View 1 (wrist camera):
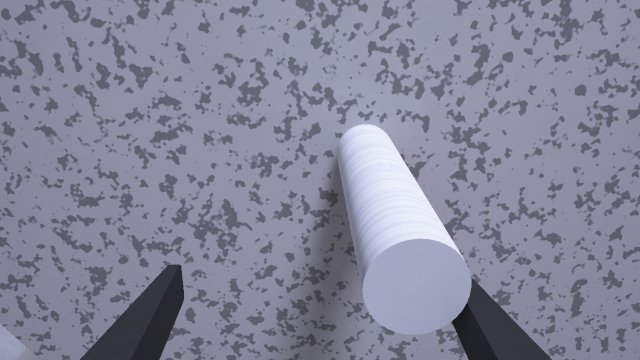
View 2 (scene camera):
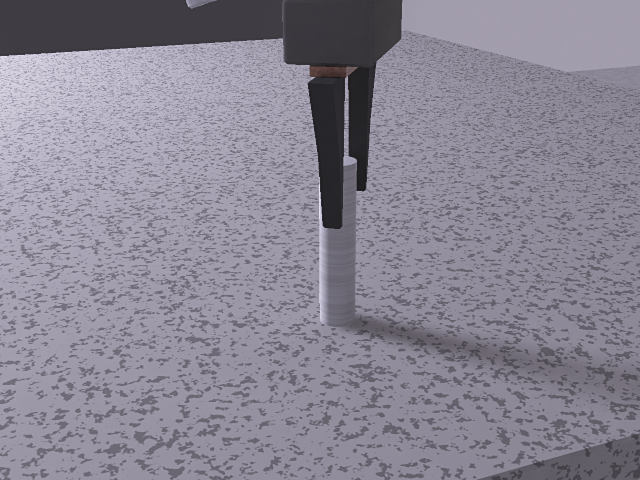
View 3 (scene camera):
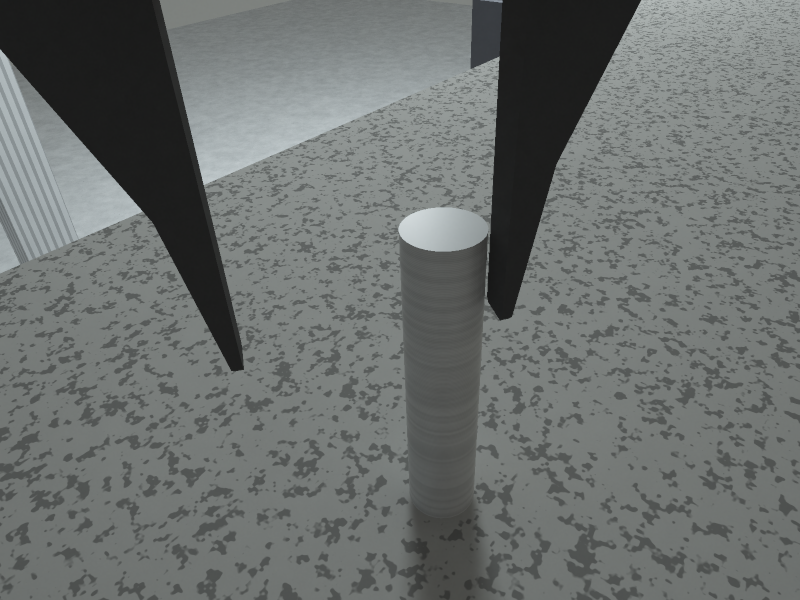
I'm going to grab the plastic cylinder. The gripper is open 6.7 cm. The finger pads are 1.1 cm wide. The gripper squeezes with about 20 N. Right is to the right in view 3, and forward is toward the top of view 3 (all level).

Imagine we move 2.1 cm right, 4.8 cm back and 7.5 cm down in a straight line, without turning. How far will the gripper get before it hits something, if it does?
All the way
